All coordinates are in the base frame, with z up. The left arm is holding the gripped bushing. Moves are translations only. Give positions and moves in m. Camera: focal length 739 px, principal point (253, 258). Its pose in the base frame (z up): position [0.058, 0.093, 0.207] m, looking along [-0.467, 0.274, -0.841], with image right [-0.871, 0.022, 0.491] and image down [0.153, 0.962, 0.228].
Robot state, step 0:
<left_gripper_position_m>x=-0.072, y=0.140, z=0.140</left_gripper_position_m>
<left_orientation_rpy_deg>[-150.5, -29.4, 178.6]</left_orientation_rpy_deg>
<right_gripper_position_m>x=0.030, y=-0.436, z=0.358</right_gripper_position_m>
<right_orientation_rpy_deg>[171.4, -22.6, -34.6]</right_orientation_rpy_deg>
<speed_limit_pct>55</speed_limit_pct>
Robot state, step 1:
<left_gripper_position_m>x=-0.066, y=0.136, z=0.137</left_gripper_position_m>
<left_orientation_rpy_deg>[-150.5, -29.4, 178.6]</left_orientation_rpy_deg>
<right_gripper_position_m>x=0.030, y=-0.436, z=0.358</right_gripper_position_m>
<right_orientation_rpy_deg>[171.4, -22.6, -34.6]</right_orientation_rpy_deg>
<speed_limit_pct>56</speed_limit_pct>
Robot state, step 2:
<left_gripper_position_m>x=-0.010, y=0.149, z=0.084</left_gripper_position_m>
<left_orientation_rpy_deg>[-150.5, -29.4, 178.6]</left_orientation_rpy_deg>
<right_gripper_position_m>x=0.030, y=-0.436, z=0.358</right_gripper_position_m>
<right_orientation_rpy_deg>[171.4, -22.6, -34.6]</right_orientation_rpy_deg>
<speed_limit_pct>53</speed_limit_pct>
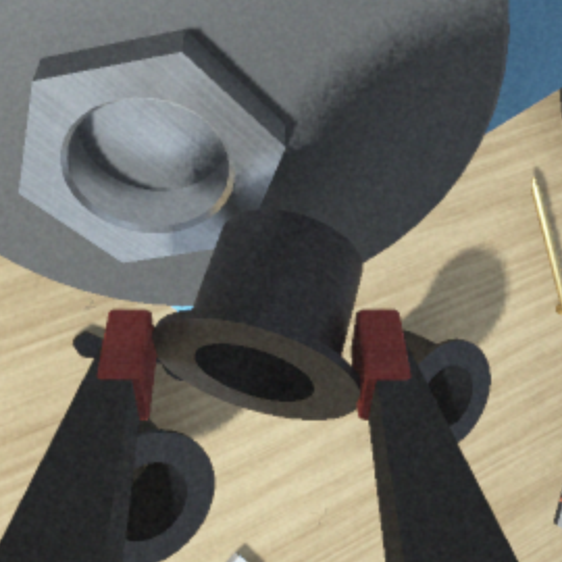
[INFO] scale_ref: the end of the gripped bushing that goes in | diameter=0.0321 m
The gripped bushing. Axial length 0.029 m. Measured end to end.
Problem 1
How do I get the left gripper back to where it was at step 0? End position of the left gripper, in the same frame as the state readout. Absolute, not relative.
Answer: x=-0.072, y=0.140, z=0.140
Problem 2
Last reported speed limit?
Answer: 53%
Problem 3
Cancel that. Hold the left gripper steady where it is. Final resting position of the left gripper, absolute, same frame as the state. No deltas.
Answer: x=-0.010, y=0.149, z=0.084
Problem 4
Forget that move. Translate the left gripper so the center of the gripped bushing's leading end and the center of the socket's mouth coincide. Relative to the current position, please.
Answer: x=0.026, y=-0.019, z=-0.015
